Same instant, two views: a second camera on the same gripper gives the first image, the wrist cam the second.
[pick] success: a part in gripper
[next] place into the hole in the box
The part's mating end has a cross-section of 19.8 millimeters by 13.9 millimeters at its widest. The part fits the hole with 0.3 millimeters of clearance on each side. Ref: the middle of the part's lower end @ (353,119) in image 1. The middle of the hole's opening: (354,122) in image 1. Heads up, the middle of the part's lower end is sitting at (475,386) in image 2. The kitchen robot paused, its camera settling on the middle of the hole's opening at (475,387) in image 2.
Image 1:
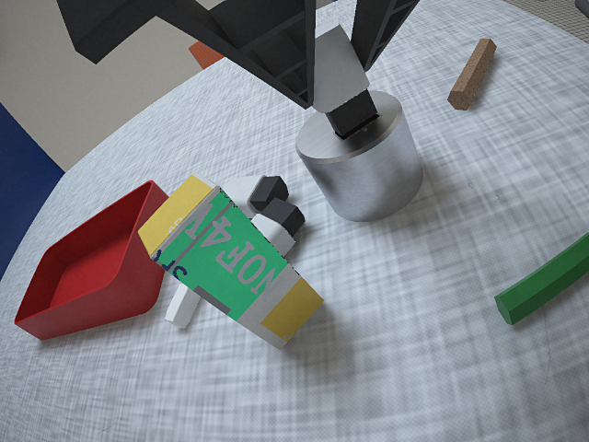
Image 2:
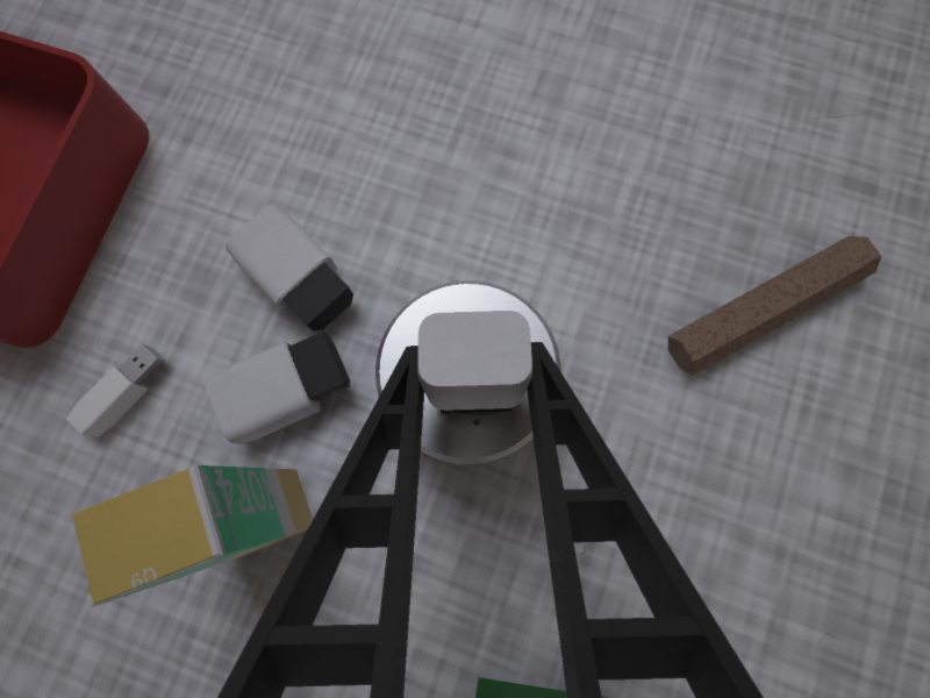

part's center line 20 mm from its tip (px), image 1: (334,83)
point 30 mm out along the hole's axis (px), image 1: (327,67)
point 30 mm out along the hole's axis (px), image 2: (474,368)
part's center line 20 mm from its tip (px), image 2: (475,371)
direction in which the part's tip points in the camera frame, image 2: [0.02, 0.26, 0.97]
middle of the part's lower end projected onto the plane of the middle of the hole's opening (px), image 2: (475,387)
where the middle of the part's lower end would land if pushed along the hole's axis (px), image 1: (354,122)
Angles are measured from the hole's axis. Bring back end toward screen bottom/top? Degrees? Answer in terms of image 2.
Toward screen bottom, 3°
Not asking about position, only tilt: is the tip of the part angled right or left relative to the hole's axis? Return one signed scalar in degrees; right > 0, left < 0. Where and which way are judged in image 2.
0
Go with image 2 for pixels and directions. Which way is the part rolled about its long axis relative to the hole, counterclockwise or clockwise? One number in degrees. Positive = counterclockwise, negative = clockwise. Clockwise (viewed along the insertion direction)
0
